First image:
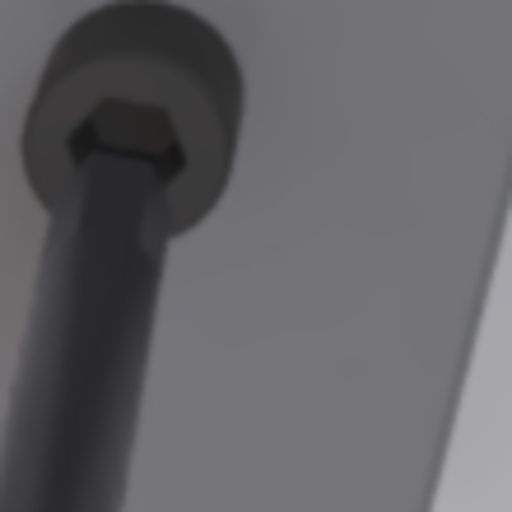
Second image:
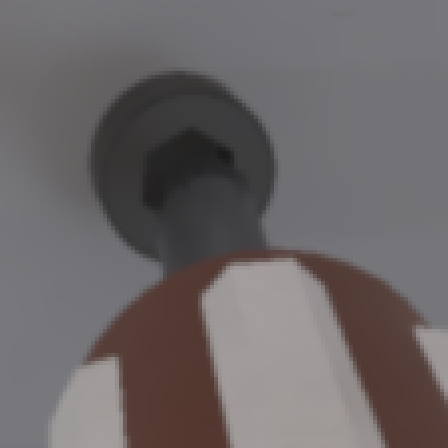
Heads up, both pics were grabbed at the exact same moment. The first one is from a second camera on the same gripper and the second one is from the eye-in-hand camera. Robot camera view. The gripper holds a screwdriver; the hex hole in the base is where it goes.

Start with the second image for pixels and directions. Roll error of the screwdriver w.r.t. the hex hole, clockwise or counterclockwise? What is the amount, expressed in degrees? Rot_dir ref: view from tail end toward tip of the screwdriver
1° clockwise
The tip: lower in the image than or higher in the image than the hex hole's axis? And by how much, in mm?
0 mm
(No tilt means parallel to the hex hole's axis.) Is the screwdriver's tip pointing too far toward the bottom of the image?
No
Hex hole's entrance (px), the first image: (126, 152)
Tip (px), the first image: (115, 198)
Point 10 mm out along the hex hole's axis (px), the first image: (107, 220)
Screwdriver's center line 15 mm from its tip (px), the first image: (88, 331)
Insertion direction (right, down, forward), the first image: [0.21, -0.49, 0.85]
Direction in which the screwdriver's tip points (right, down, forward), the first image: [0.19, -0.56, 0.81]
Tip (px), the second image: (200, 196)
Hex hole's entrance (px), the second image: (188, 178)
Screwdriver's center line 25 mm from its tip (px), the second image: (219, 281)
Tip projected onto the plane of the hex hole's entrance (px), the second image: (187, 180)
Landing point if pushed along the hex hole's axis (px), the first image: (128, 152)
